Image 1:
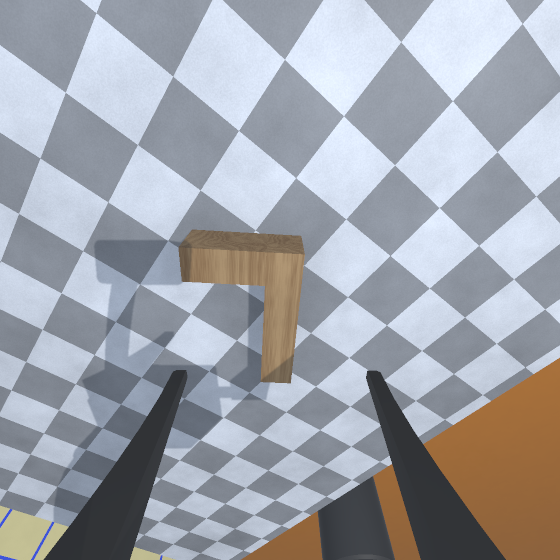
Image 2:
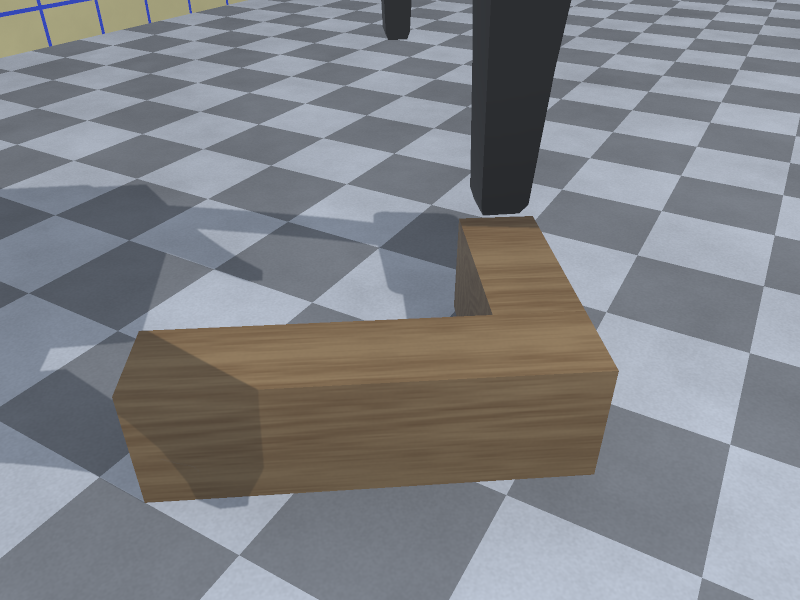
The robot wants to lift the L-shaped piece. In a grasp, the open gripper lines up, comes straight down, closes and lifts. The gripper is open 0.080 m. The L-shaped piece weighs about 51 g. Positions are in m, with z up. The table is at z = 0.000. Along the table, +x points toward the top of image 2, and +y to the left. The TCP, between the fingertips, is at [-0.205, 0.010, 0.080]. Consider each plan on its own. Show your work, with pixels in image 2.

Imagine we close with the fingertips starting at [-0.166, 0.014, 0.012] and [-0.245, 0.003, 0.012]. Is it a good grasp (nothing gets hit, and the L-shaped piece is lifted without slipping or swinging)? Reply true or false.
Open fingertips: [404, 305] and [471, 566]
Their height above the table: 0.012 m
Way in: clear.
The fingers overlap it by 0.018 m from their tips.
Width at the pads: 0.020 m
Once gripped, the pads press on it head-on.
Weight: about 51 g
Center of mass: [422, 368], 0.011 m horizontally from the middle of where it's gripped
The pads can hold that.
Answer: true

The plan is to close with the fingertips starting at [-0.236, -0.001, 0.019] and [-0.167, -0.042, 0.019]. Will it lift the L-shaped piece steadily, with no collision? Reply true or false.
Open fingertips: [489, 493] and [618, 286]
Their height above the table: 0.019 m
Way in: clear.
The fingers overlap it by 0.011 m from their tips.
They meet a corner or a slope.
That's too steep for friction to hold.
Answer: false

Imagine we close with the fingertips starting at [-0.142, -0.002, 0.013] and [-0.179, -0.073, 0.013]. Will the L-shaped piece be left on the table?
Open fingertips: [456, 255] and [749, 329]
Their height above the table: 0.013 m
Way in: clear.
The fingers overlap it by 0.016 m from their tips.
They only catch its edge, so the first finger pushes it aside.
Answer: Yes
